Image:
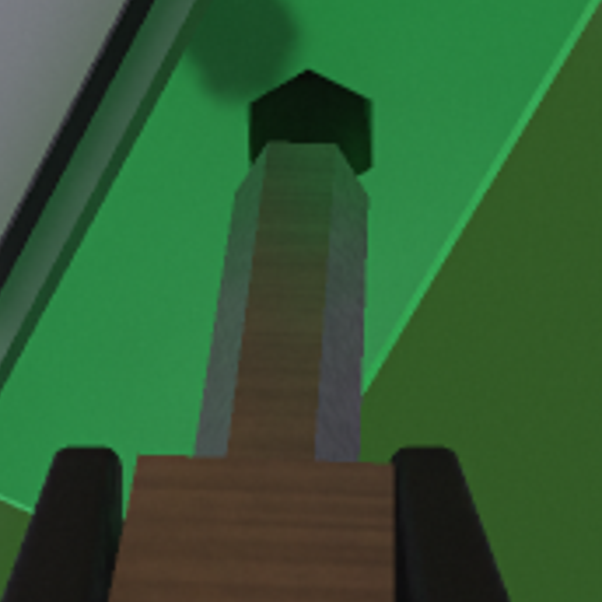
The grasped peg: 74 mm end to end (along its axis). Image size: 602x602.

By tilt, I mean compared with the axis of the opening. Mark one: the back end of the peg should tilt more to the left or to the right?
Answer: right

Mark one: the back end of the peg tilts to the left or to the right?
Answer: left

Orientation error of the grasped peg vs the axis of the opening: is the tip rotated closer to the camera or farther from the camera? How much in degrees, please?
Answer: 7° closer

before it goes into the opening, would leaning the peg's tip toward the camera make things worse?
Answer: yes

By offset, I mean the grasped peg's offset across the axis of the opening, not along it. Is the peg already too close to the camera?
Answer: No

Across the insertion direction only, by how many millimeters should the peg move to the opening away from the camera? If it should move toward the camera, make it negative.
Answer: -2 mm

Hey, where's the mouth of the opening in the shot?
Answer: [310, 136]

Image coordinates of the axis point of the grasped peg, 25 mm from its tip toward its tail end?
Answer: [287, 344]

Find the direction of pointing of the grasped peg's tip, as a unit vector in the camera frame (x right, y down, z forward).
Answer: [0.07, -0.42, 0.90]

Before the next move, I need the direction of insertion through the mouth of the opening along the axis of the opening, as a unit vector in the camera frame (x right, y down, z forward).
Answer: [0.00, -0.31, 0.95]

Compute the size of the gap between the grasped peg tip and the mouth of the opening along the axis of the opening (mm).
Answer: 10

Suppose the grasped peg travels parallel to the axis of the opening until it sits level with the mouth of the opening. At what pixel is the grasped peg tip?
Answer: [300, 156]

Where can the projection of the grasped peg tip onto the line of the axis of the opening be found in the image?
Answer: [312, 173]

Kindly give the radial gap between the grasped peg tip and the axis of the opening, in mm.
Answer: 2

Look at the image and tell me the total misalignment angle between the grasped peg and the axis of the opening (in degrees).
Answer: 8
